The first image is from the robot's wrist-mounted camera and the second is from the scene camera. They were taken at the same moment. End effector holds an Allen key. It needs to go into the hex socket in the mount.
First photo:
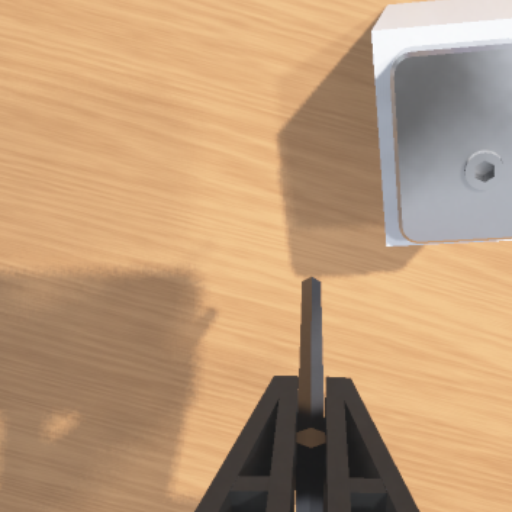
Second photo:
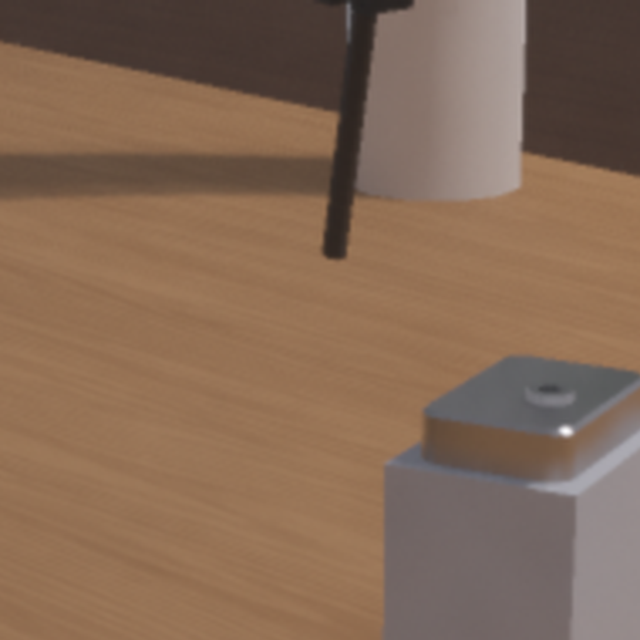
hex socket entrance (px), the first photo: [484, 171]
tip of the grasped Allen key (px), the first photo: [311, 285]
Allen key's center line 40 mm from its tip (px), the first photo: [310, 430]
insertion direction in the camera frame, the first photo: [0.10, -0.46, 0.88]
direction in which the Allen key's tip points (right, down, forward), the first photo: [-0.04, -0.45, 0.89]
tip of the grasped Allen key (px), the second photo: [333, 257]
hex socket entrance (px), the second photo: [550, 389]
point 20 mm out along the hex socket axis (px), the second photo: [555, 254]
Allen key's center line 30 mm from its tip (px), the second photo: [360, 48]
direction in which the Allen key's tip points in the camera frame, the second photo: [-0.14, 0.86, 0.49]
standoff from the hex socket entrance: 18.7 mm
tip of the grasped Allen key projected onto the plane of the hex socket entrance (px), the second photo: [333, 382]
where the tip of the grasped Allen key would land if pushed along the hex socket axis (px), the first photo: [325, 243]

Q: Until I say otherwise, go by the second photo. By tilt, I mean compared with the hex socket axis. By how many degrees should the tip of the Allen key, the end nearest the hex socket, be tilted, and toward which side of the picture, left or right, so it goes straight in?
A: 7° to the right

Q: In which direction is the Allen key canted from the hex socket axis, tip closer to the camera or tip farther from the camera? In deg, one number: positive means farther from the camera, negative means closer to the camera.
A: 3

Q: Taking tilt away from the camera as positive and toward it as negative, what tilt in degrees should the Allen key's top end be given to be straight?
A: +3°

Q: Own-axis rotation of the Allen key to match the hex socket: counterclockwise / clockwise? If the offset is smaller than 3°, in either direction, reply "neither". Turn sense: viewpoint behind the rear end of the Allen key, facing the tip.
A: counterclockwise

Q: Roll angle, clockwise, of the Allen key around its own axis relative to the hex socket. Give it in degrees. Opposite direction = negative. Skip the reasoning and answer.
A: 8

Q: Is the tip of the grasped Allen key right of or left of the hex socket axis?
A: left

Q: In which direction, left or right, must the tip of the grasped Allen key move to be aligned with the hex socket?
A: right

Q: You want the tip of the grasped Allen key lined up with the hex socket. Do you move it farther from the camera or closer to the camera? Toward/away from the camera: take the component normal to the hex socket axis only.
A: closer

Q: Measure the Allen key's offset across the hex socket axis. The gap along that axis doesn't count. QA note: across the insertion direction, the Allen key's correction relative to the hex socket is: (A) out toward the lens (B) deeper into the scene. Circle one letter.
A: A
